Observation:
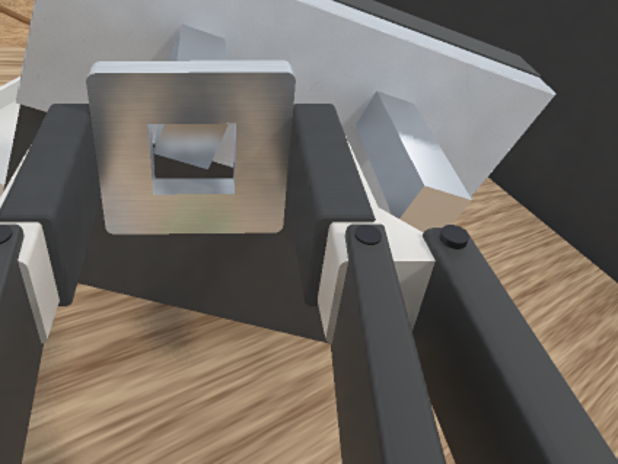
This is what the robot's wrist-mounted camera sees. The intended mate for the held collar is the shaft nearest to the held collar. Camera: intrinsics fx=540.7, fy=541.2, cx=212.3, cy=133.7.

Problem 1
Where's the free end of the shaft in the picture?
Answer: [190, 139]

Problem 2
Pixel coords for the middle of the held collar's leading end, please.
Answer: [193, 145]

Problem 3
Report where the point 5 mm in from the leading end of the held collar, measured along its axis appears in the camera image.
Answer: [193, 156]

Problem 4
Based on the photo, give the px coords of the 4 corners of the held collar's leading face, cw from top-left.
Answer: [90, 61], [292, 59], [279, 216], [110, 218]

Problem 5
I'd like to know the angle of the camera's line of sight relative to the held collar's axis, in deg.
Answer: 32

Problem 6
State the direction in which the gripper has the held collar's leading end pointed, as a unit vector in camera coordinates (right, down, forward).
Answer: [-0.01, -0.52, 0.86]

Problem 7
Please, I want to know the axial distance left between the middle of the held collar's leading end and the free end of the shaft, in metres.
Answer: 0.0061

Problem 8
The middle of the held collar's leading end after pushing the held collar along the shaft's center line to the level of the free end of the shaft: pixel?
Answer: [194, 133]

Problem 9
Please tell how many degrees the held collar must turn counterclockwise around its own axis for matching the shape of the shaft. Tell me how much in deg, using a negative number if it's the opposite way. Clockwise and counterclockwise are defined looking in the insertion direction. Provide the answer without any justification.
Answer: -20

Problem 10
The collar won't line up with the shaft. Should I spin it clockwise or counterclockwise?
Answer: Spin it 20° clockwise.

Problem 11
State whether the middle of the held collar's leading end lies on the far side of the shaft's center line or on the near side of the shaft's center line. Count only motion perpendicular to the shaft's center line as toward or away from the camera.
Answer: near side

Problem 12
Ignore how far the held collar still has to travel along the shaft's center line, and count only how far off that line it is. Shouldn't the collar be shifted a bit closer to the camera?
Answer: No

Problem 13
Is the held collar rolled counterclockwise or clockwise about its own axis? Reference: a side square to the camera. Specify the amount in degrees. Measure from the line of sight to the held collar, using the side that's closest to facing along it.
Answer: 3° counterclockwise

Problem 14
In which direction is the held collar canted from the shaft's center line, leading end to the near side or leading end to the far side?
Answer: far side

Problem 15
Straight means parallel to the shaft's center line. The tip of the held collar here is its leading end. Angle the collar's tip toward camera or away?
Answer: toward

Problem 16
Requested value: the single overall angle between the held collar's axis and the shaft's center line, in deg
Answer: 3
